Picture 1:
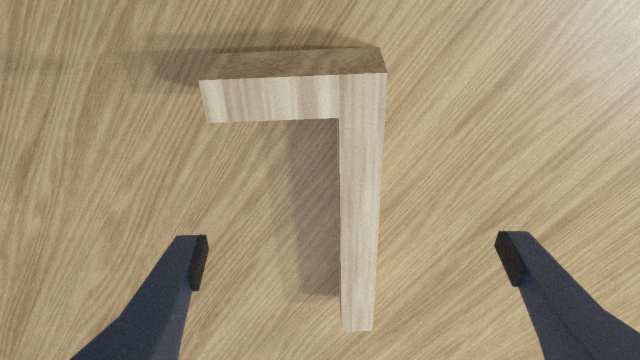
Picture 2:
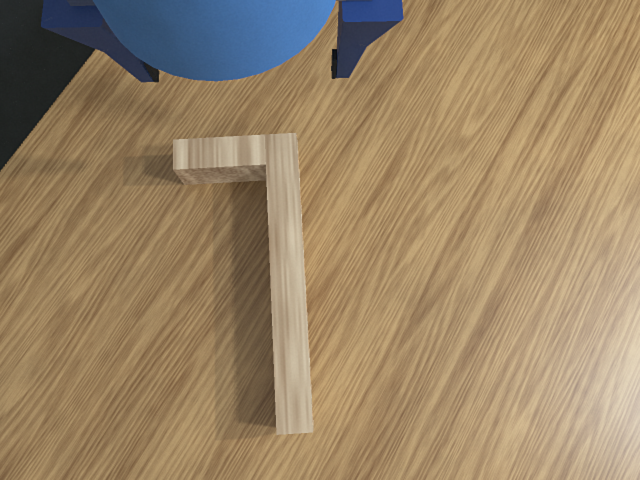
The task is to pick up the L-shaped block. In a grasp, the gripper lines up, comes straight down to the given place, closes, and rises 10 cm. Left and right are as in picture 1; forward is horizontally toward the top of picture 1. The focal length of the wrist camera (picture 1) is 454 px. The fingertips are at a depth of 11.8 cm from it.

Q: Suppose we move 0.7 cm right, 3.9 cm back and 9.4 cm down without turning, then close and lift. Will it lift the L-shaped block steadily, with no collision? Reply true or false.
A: true

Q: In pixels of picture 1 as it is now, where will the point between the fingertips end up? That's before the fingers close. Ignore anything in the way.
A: (348, 156)

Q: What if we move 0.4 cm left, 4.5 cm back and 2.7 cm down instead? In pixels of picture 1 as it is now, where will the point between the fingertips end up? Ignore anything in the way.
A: (330, 274)

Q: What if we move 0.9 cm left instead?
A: (317, 239)
